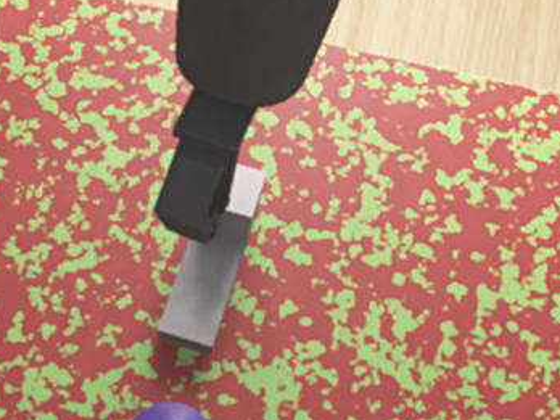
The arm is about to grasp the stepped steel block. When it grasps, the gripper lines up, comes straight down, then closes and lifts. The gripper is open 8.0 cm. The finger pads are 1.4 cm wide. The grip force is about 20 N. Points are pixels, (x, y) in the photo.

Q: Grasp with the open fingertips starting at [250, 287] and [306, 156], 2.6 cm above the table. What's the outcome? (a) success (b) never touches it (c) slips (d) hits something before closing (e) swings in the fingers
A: b
